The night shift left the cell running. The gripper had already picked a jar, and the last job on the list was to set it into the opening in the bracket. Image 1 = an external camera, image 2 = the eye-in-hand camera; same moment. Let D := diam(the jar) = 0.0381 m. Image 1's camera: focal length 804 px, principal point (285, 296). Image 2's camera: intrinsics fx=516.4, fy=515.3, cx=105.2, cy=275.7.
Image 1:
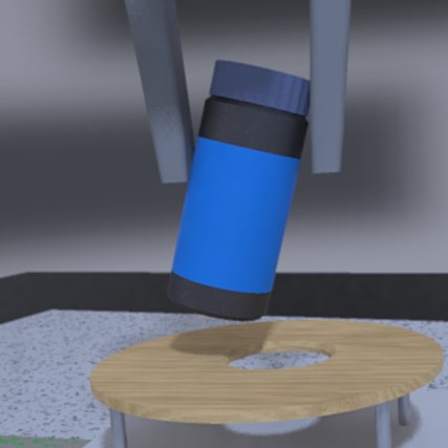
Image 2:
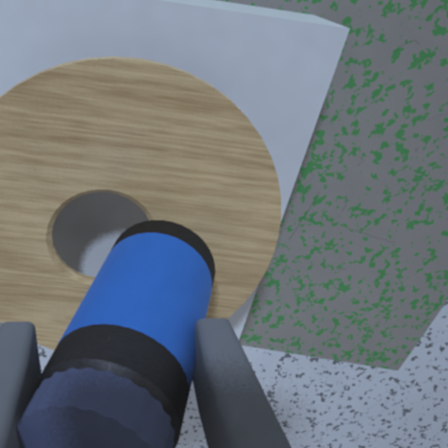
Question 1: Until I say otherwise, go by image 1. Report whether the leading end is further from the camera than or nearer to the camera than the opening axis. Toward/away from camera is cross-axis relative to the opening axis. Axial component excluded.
Further
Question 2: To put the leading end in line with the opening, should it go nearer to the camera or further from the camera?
Nearer
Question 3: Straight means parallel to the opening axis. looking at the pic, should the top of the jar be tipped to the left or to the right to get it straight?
left
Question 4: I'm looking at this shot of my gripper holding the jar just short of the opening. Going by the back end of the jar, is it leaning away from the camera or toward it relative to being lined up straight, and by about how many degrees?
Toward the camera, 2.3°
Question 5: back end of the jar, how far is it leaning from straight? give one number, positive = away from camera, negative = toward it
-2.3°
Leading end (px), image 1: (216, 307)
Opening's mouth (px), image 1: (278, 353)
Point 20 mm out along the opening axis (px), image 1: (274, 302)
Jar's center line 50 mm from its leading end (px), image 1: (243, 176)
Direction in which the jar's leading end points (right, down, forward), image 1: [-0.22, 0.96, 0.19]
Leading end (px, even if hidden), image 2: (162, 264)
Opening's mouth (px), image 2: (101, 240)
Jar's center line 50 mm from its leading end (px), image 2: (128, 354)
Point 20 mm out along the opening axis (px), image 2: (101, 267)
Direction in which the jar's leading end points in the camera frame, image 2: [0.29, -0.53, 0.80]
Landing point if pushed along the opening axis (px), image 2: (158, 238)
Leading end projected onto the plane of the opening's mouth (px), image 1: (220, 356)
